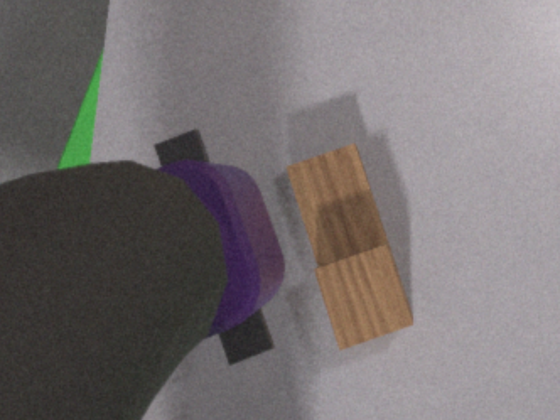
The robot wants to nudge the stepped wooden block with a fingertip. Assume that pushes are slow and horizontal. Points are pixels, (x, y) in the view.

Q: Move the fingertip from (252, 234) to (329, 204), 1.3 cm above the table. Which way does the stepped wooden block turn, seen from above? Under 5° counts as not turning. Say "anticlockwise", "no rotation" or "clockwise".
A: clockwise
